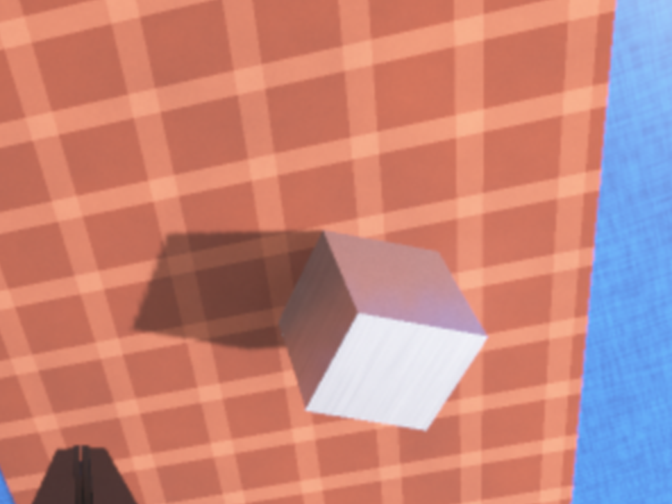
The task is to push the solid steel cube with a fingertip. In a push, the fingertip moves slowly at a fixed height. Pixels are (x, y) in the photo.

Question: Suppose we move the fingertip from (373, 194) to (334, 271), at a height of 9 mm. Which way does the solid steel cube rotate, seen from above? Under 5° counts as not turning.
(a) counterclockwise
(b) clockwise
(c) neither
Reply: a
